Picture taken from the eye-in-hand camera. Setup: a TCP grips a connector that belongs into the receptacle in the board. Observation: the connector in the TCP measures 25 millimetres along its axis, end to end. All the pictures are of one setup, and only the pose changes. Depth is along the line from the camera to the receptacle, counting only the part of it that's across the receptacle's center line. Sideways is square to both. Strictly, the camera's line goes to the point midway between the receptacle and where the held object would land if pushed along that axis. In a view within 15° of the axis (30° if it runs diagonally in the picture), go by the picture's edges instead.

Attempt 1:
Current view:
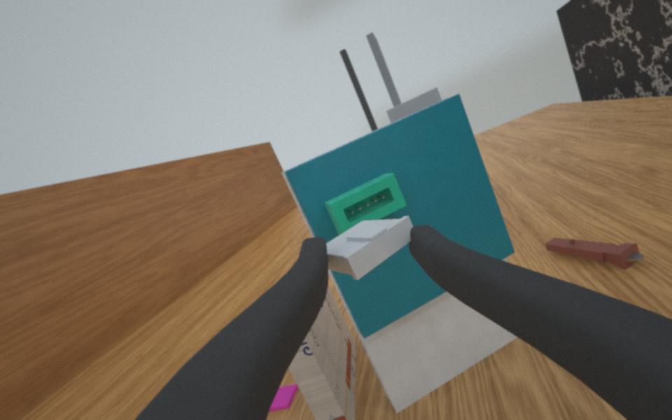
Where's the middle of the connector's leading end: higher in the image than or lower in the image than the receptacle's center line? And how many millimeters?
lower, 18.7 mm
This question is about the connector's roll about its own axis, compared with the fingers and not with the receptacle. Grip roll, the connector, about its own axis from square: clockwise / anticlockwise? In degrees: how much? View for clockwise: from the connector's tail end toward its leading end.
anticlockwise, 21.1°
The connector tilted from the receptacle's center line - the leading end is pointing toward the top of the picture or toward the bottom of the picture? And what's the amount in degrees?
down, 13.1°
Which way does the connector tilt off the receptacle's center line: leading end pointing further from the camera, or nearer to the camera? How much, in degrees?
nearer, 11.7°
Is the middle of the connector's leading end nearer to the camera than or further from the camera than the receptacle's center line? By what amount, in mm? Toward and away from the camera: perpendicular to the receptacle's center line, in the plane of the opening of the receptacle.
nearer, 13.8 mm
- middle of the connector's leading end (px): [342, 243]
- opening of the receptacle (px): [369, 205]

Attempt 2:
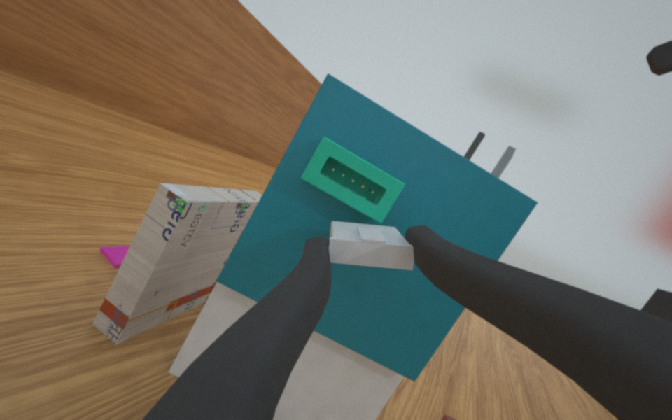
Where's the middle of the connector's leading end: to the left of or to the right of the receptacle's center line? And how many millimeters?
right, 3.6 mm
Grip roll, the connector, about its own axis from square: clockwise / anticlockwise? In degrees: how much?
clockwise, 12.3°
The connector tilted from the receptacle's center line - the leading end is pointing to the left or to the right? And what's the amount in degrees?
right, 0.1°
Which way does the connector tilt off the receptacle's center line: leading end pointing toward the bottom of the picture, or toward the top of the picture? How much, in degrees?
up, 0.6°
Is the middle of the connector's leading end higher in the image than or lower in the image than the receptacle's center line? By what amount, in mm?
lower, 19.0 mm
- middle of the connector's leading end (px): [362, 232]
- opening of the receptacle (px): [353, 181]

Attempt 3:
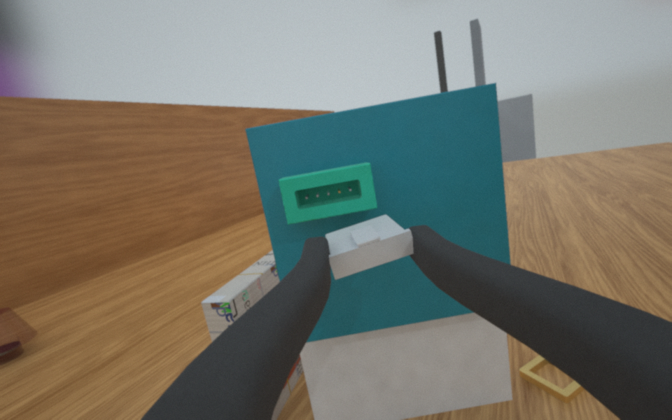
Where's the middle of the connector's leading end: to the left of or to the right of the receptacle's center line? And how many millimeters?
right, 11.0 mm
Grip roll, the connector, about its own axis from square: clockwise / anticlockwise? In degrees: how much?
anticlockwise, 11.2°
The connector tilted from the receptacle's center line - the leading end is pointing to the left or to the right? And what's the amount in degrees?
left, 4.2°
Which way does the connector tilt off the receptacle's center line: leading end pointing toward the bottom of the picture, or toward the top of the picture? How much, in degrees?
up, 1.1°
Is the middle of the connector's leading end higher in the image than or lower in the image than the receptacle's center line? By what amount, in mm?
lower, 13.8 mm
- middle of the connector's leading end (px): [358, 232]
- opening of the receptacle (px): [328, 194]

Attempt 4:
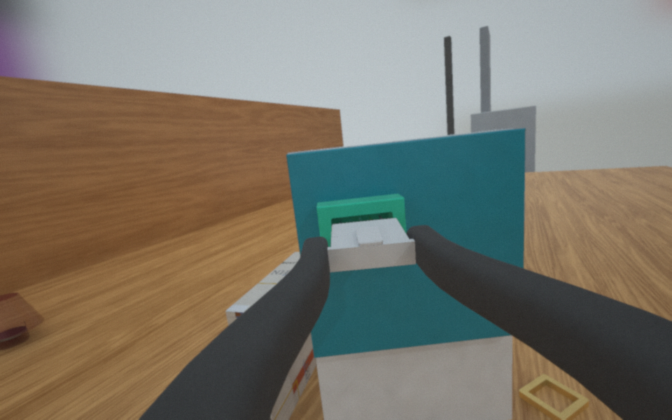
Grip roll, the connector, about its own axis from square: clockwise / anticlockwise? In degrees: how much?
anticlockwise, 0.1°
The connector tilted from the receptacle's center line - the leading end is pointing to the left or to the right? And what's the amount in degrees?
right, 3.4°
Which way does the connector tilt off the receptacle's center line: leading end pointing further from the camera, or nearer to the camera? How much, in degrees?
nearer, 2.6°
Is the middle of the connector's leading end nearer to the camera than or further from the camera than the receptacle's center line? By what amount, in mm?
further, 0.2 mm
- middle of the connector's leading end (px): [364, 229]
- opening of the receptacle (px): [362, 223]

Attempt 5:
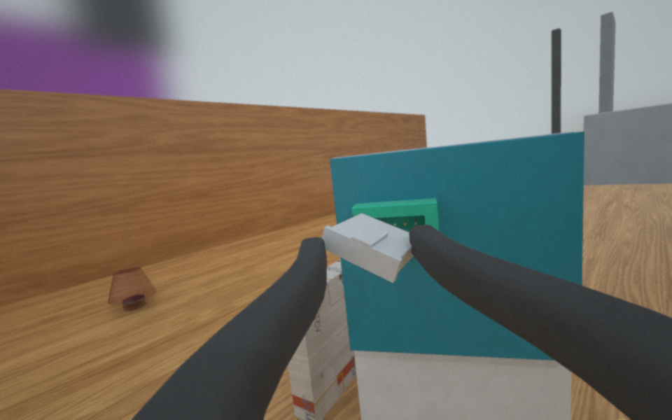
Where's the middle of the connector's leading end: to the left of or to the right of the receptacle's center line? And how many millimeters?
left, 1.7 mm
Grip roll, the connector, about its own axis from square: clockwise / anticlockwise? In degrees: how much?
clockwise, 21.8°
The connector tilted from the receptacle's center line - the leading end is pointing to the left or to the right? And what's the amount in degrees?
right, 16.0°
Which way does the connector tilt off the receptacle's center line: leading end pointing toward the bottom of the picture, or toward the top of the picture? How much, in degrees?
up, 1.9°
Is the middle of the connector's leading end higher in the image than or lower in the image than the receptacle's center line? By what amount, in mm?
higher, 0.7 mm
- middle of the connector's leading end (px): [387, 232]
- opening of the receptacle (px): [394, 225]

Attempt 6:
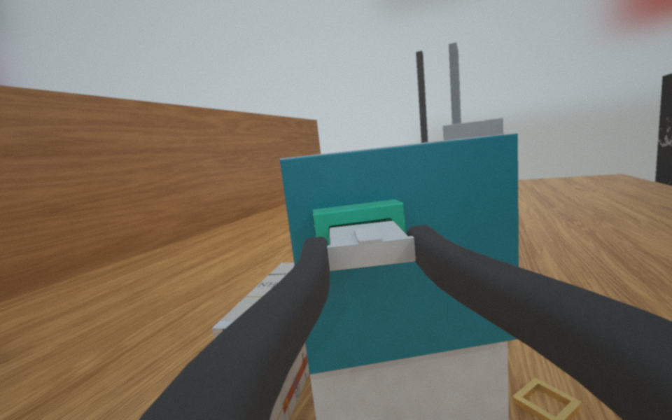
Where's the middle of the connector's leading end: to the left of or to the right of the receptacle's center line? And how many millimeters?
left, 0.1 mm
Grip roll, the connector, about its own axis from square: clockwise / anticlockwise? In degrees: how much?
0.0°
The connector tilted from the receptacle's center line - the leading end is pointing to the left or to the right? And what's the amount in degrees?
right, 4.5°
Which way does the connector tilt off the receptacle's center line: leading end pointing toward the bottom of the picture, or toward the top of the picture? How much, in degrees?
up, 0.9°
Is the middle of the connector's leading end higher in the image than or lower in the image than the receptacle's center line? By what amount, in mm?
lower, 0.1 mm
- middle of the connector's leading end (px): [362, 233]
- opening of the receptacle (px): [361, 230]

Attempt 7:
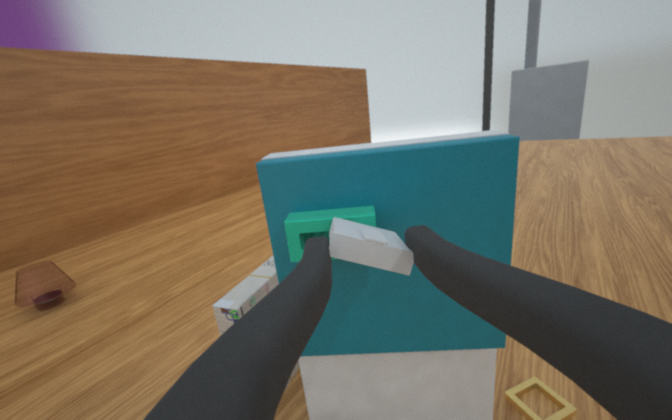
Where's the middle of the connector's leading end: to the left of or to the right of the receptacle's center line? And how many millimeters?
right, 11.4 mm
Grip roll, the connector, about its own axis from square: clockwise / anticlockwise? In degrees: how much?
clockwise, 20.7°
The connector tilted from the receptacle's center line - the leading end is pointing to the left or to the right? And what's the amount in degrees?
left, 4.6°
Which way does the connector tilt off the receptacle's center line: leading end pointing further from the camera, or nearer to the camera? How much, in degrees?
further, 8.4°
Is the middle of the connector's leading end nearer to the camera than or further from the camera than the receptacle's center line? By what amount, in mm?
nearer, 4.3 mm
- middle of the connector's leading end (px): [362, 233]
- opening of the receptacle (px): [331, 239]

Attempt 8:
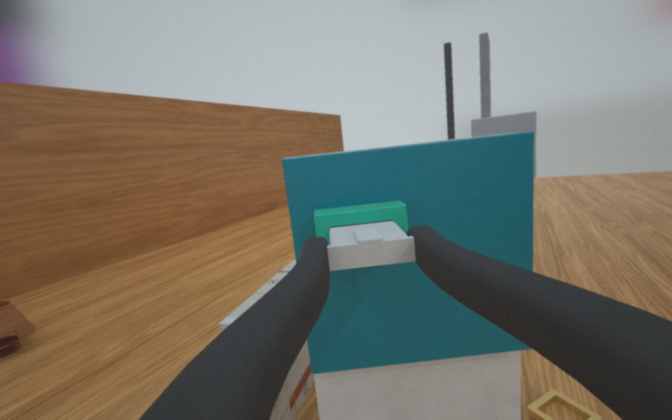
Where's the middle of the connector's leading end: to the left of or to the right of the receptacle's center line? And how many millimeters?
0.0 mm
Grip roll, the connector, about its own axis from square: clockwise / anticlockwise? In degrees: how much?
0.0°
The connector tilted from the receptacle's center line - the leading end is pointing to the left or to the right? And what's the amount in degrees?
0.0°
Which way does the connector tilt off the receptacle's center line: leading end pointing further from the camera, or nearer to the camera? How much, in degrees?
0.0°
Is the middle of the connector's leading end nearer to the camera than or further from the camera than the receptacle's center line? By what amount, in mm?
0.0 mm
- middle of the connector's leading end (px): [362, 233]
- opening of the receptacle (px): [362, 232]
